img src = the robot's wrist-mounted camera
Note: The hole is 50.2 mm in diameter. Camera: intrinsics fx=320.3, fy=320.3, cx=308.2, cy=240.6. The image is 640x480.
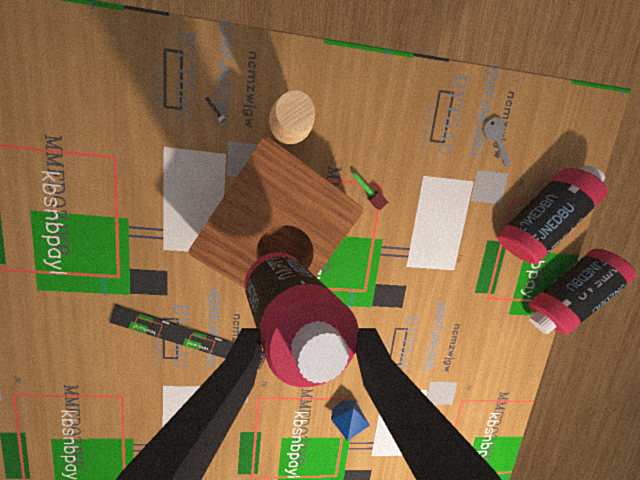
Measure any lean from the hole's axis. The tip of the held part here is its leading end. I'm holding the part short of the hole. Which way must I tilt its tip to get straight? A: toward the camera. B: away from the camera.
A

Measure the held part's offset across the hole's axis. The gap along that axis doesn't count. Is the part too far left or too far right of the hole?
left

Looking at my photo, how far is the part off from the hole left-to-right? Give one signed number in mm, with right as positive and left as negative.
-9.5 mm

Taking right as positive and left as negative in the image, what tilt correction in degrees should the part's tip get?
11°

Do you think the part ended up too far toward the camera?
No

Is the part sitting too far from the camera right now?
Yes

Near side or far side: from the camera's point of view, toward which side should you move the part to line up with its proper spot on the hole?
Near side
